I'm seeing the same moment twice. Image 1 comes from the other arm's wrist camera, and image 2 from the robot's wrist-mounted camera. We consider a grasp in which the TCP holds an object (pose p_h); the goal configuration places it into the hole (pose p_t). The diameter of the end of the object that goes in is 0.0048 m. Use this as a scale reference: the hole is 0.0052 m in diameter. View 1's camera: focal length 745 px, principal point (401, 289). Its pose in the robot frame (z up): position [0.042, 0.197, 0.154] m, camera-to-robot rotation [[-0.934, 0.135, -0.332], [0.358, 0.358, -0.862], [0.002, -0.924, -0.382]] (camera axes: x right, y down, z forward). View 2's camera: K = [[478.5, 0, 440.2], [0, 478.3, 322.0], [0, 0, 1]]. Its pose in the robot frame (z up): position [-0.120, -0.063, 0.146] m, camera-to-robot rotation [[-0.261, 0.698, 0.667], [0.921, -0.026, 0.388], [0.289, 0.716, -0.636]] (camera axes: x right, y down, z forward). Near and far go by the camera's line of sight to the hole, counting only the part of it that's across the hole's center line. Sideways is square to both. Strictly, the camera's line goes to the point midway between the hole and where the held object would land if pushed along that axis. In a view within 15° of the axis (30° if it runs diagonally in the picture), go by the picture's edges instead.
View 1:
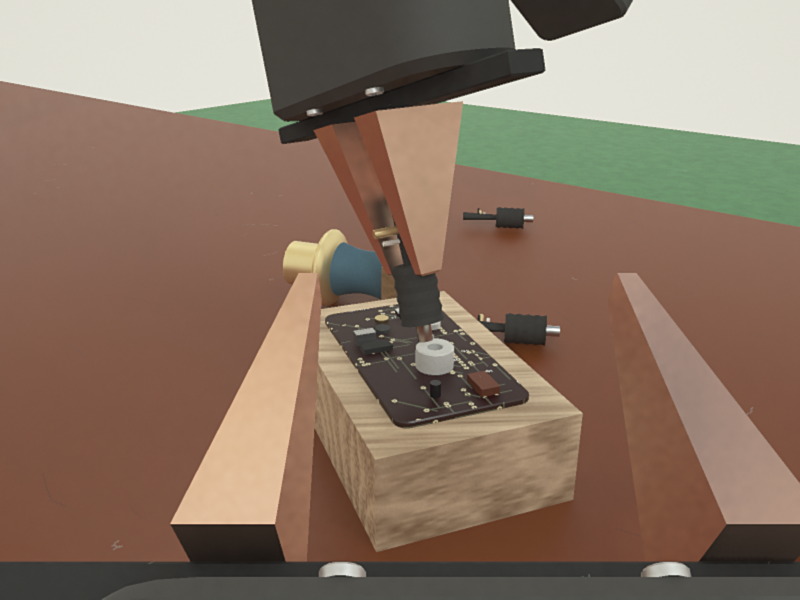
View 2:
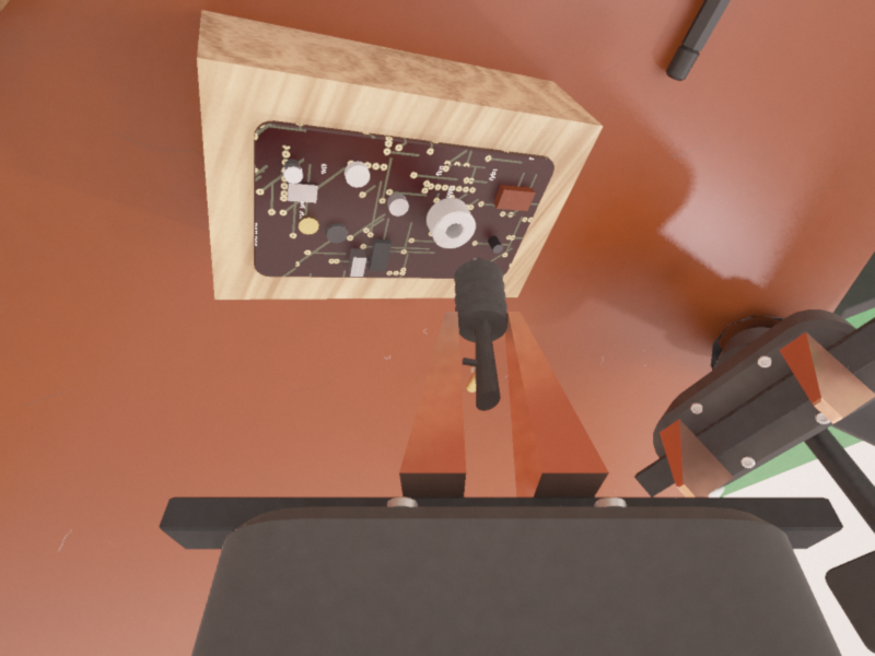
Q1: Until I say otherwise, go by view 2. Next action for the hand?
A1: Swing the object's back end 15° to the right and 7° further from the camera, pivoting on its tip. Shift the object 1.5 mm to the left and 9.3 mm nearer to the camera. Then slide it straight in.

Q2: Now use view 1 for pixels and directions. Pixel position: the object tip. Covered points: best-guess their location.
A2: (425, 340)

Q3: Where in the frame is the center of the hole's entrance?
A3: (434, 346)

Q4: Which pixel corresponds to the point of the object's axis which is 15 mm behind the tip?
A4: (418, 294)

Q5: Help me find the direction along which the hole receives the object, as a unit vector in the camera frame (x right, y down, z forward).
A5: [0.00, 0.92, 0.38]

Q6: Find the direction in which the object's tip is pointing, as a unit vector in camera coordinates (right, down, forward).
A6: [0.17, 0.97, 0.15]

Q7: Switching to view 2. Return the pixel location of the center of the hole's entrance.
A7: (454, 231)

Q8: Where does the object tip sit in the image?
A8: (477, 263)

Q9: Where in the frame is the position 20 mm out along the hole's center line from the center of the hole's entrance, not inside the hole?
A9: (478, 277)

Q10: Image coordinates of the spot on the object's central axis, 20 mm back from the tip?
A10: (481, 314)

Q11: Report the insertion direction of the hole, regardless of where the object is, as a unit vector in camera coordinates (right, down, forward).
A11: [-0.29, -0.72, 0.64]

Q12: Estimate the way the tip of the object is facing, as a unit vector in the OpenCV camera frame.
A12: [0.00, -0.75, 0.67]

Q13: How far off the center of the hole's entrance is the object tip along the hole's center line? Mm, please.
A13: 6.5 mm

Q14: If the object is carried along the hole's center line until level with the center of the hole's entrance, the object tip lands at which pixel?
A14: (470, 249)

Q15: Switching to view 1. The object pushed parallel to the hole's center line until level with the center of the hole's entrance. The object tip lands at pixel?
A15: (425, 358)

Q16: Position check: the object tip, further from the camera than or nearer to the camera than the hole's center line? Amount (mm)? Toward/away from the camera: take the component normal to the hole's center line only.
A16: 8.9 mm nearer

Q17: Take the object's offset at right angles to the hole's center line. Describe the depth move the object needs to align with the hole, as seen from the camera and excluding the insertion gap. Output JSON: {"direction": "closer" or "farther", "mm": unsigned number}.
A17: {"direction": "farther", "mm": 8.9}

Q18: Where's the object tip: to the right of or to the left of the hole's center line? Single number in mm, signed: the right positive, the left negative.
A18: -3.0

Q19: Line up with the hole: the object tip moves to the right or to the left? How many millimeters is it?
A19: 3.0 mm right
